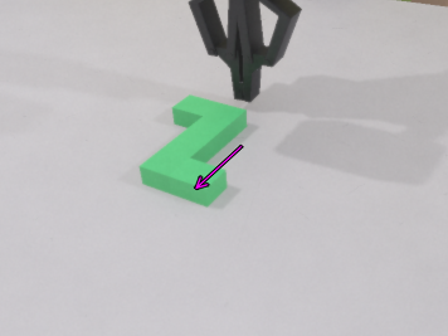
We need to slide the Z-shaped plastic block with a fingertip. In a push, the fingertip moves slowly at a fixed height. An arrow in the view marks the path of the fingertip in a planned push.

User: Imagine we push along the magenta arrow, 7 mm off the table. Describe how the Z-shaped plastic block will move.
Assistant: It slides, and turns clockwise by about 15° (seen from above).
